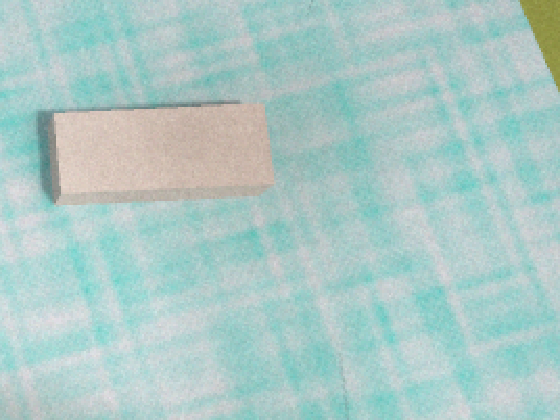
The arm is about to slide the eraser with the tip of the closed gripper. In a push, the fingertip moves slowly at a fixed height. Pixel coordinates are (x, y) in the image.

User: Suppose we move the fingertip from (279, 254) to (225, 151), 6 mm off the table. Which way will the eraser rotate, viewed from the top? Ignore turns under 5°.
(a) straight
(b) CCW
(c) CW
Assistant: b
